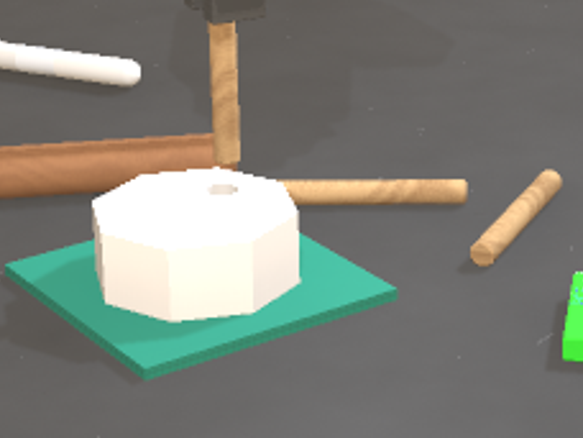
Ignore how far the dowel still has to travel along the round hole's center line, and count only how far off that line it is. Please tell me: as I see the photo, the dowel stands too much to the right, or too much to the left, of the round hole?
Too much to the right
